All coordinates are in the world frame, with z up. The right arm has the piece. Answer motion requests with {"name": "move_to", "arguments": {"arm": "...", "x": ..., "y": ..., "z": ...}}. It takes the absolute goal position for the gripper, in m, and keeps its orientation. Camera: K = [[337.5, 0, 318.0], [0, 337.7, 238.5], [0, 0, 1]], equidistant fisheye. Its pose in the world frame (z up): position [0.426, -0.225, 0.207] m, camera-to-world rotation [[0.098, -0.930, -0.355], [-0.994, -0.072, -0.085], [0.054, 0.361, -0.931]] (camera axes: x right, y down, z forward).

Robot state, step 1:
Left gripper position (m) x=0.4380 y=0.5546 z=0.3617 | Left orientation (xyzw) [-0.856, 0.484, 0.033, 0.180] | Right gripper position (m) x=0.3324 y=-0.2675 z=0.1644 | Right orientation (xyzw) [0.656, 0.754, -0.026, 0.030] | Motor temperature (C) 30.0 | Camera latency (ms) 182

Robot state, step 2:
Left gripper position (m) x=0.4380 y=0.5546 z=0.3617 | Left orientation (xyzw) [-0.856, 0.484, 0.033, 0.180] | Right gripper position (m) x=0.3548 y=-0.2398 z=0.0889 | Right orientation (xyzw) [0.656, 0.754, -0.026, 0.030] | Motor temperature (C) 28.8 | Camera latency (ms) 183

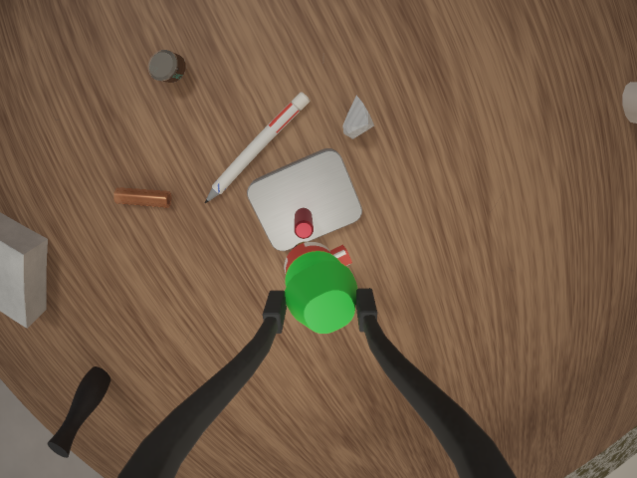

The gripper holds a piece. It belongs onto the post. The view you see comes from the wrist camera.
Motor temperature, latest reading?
28.8 C
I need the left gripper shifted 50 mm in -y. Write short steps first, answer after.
Now at x=0.4380 y=0.5546 z=0.3617
Move by x=0.0000 y=-0.0500 z=0.0000
x: 0.4380 + 0.0000 = 0.4380
y: 0.5546 - 0.0500 = 0.5046
z: 0.3617 + 0.0000 = 0.3617
So: {"name": "move_to", "arguments": {"arm": "left", "x": 0.4380, "y": 0.5046, "z": 0.3617}}
